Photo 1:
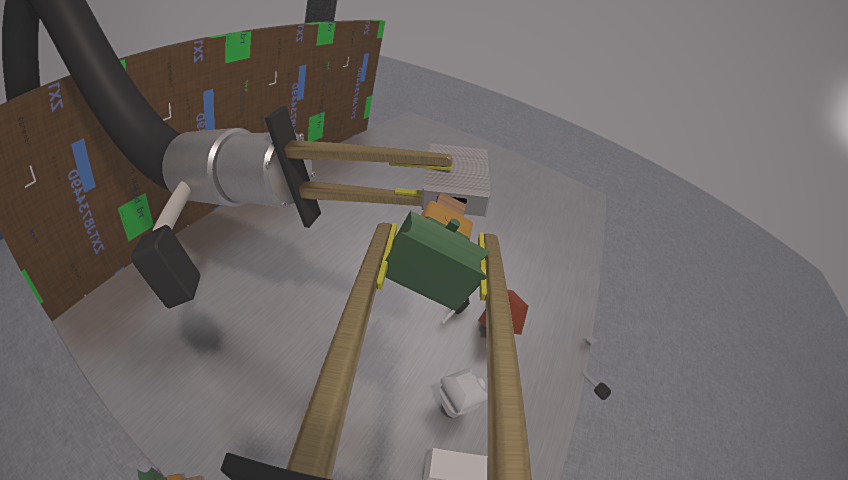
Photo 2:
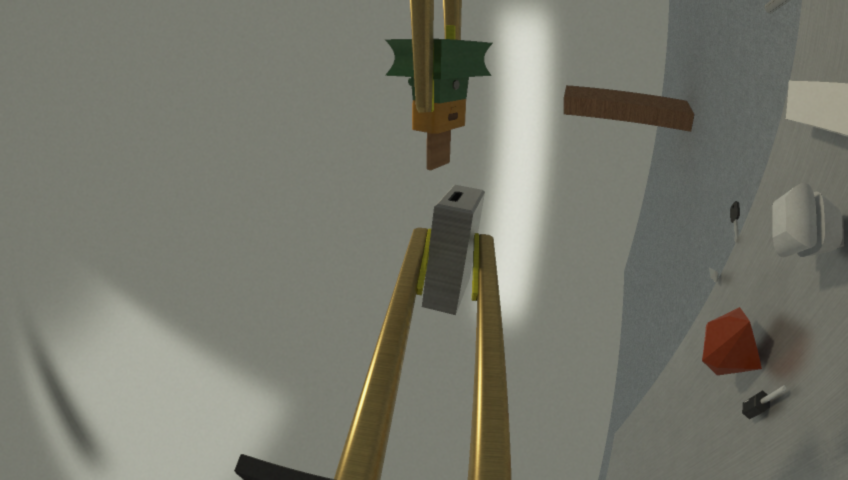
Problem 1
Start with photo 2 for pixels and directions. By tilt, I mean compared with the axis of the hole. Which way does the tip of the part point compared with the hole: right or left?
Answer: Right
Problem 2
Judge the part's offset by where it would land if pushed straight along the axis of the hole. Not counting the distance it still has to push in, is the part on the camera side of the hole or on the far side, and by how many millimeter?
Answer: On the far side, 1.7 mm.
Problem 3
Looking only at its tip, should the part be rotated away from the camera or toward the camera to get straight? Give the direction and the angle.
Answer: Toward the camera, 6.5°
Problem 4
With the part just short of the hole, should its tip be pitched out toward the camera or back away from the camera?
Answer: Out toward the camera
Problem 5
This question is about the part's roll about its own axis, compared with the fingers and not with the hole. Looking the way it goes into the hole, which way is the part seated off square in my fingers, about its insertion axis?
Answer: Clockwise
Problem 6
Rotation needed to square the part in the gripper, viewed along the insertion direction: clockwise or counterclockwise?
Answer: Counterclockwise
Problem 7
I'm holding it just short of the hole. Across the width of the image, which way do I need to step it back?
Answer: To the right.
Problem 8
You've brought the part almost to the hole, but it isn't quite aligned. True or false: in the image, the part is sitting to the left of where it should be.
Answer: True
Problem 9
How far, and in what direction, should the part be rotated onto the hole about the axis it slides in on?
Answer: 21.4 degrees counterclockwise
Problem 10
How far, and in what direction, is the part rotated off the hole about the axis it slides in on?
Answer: 21.4 degrees clockwise
